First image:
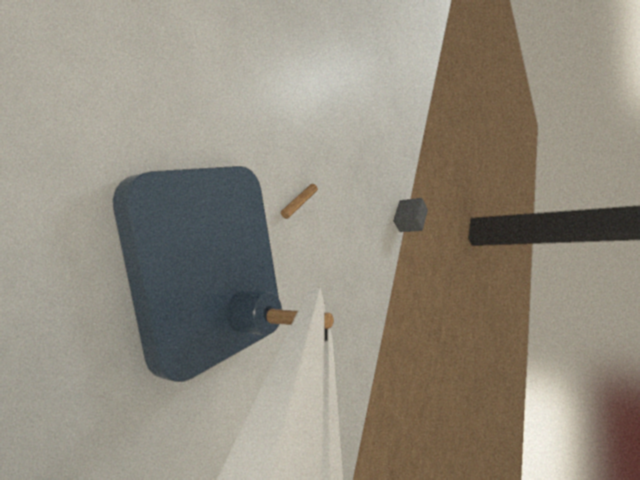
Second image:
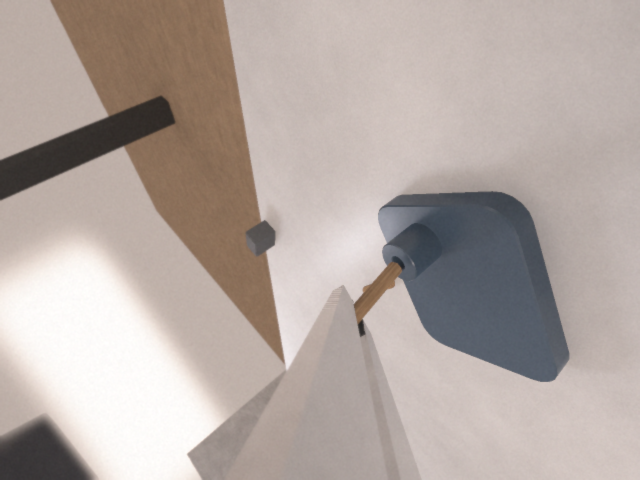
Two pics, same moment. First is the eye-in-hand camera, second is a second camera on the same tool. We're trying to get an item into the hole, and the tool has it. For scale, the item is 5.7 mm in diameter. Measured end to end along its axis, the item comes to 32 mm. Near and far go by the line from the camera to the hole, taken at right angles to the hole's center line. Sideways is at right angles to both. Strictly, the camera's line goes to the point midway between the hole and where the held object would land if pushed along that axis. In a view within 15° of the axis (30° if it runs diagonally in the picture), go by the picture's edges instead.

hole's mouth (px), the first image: [269, 313]
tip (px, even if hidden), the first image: [271, 316]
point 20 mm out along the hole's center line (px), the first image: [307, 316]
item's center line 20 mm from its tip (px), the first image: [305, 318]
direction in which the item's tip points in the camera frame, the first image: [-0.71, 0.08, 0.70]
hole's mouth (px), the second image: [398, 263]
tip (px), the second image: [396, 267]
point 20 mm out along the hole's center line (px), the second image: [362, 292]
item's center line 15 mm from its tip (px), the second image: [374, 292]
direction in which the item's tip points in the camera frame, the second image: [0.62, -0.59, 0.51]
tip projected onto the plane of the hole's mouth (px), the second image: [400, 263]
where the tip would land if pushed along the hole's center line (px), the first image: [266, 315]

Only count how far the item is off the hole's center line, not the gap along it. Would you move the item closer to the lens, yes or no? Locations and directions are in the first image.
No

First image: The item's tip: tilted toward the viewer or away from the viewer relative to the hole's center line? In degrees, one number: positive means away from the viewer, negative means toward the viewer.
9.4

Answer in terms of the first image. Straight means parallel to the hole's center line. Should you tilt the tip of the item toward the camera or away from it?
toward

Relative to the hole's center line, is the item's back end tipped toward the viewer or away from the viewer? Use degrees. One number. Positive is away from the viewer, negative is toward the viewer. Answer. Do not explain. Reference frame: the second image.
-5.4

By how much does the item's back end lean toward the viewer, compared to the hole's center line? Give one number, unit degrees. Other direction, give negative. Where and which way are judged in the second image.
5.4
